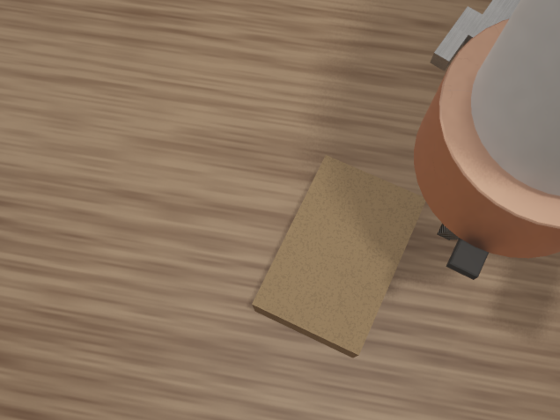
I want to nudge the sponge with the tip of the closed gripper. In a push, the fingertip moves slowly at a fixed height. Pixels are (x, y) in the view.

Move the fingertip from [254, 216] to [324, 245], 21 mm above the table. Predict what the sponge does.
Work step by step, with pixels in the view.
In the view, it goes mostly right.
The center of mass is at [339, 255].
The push's line passes through the center of mass.
Pushing right, through the center of mass, slides it with almost no turn.
Answer: It slides along with almost no turn.
